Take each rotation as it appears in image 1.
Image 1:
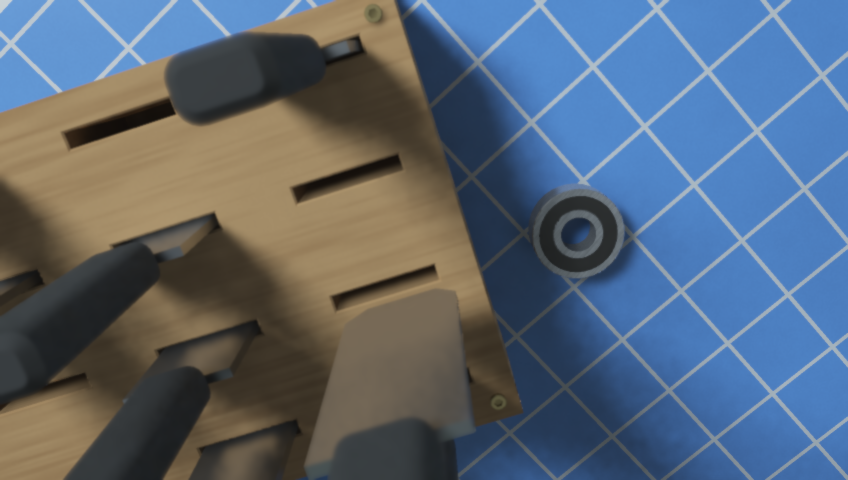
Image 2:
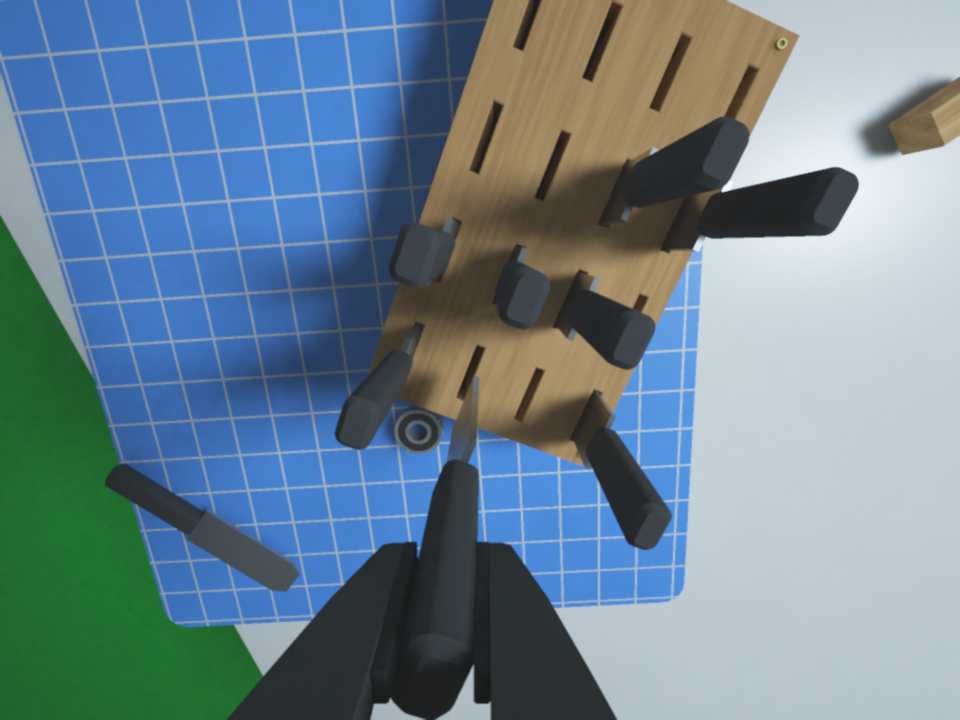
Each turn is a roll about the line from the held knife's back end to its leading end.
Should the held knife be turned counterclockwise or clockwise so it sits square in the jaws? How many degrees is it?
counterclockwise, 21.3 deg

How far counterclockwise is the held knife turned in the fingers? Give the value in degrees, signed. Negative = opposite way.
-21.3

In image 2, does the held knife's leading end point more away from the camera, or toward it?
away
